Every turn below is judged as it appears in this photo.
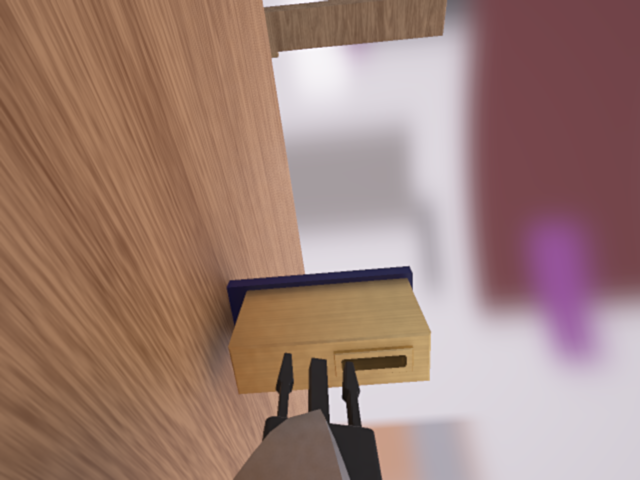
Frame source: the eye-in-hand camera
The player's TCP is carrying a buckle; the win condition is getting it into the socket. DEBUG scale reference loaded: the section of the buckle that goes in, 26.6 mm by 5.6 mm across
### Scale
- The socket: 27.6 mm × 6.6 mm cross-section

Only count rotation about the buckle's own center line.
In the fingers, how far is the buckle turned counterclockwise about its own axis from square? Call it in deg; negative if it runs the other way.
-31
